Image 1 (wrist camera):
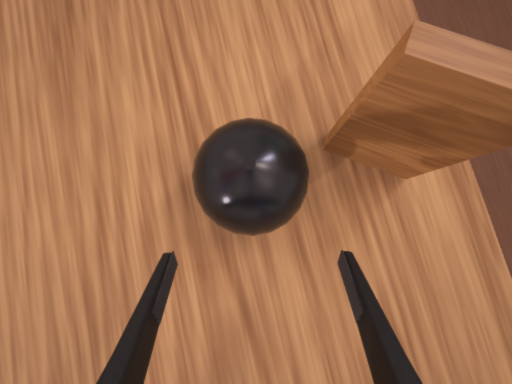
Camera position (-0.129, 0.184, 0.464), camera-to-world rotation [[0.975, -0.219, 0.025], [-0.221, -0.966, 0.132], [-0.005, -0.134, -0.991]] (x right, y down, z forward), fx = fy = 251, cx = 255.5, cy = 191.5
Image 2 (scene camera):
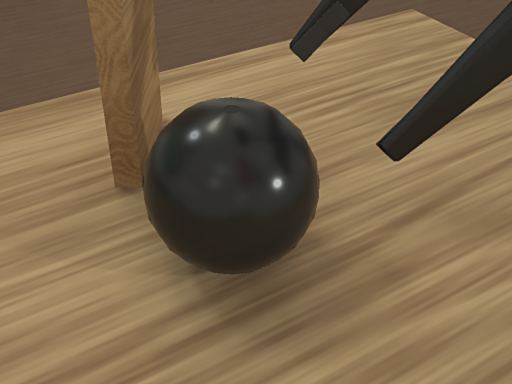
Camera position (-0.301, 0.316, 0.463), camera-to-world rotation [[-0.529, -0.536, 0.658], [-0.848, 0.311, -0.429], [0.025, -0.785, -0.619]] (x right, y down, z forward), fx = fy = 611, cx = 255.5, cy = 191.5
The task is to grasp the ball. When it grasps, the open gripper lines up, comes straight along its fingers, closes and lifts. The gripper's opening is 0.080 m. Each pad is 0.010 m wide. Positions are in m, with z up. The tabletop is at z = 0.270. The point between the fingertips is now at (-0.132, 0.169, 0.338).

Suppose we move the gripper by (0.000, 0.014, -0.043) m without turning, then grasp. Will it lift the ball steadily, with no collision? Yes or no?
No
